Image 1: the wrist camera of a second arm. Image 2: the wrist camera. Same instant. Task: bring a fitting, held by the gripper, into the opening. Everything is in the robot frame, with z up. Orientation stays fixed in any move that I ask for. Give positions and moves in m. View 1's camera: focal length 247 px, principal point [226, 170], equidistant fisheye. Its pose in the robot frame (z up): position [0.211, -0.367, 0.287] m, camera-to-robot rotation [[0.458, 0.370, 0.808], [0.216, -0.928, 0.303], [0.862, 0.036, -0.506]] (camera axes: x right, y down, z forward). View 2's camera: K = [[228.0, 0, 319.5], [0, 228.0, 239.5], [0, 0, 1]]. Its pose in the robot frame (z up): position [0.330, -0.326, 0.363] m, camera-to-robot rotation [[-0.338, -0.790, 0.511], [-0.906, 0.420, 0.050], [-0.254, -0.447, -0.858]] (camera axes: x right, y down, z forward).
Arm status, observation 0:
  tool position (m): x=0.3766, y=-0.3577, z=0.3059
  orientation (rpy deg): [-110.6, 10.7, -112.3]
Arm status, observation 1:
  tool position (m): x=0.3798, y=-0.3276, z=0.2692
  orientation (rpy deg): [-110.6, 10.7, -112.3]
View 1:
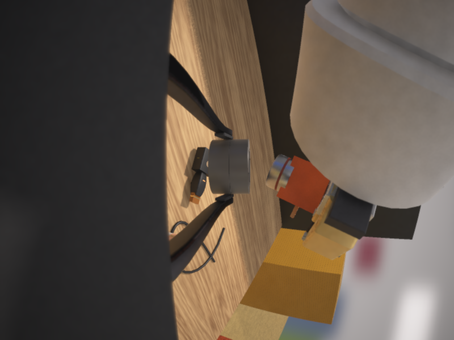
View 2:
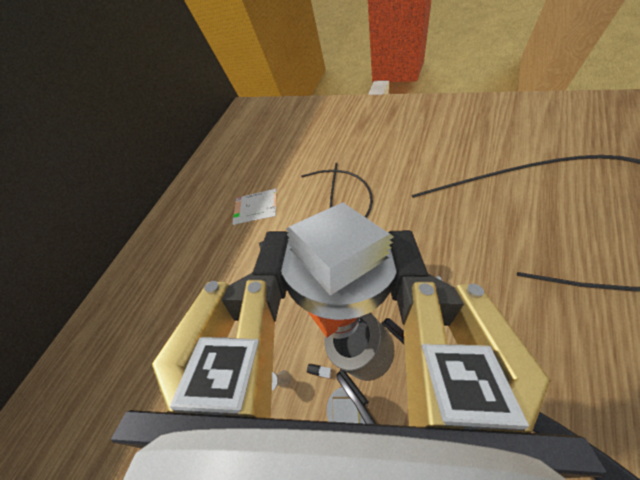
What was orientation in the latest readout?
[-110.6, 10.7, -112.3]

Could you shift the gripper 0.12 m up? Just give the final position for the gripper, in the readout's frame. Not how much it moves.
x=0.3798, y=-0.3276, z=0.3892
